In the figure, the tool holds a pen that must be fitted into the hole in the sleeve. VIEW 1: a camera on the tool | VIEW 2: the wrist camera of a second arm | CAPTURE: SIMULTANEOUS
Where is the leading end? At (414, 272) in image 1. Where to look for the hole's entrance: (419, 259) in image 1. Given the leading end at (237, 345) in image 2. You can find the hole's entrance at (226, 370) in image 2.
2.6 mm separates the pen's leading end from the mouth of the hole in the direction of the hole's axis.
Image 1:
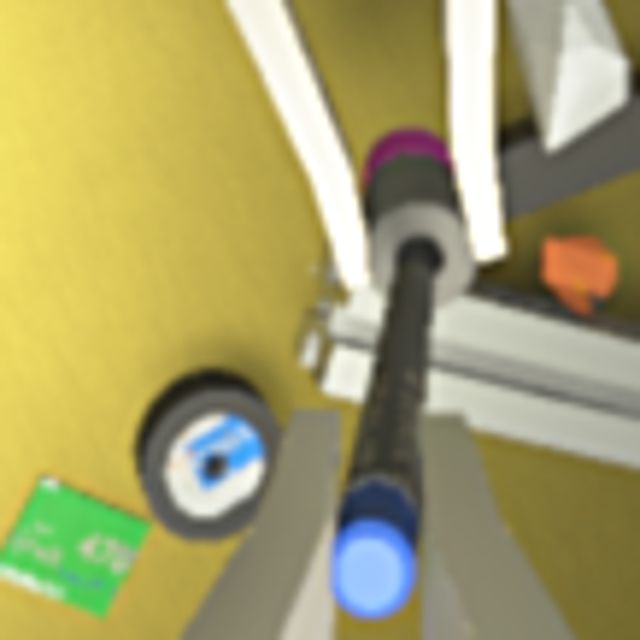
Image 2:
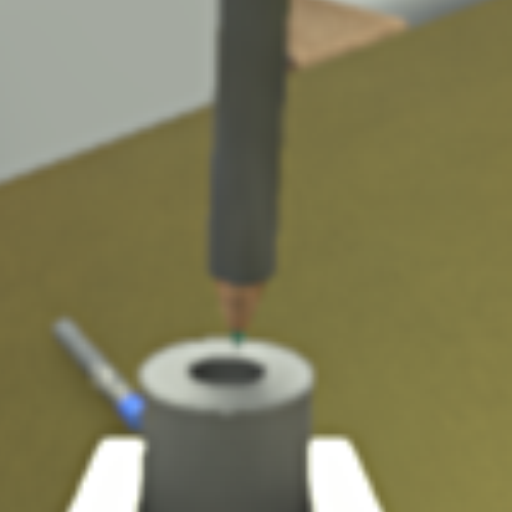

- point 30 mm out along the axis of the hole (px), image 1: (428, 341)
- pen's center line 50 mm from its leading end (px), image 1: (402, 354)
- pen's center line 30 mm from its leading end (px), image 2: (248, 113)
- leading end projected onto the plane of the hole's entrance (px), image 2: (237, 367)
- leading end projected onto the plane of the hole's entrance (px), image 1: (413, 266)

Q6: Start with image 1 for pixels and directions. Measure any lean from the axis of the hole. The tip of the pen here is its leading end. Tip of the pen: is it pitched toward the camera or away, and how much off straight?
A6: Away, 13°

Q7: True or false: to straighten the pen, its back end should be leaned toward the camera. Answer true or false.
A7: false

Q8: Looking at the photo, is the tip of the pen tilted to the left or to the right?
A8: To the right.

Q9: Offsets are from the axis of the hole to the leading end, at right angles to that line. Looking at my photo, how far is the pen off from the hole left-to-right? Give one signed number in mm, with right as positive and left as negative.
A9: -1.2 mm

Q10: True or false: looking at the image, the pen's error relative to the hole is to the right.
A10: False

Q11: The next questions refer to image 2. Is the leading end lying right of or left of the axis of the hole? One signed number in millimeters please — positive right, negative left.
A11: +1.3

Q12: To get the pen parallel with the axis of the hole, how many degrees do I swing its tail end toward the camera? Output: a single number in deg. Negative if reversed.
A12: -13
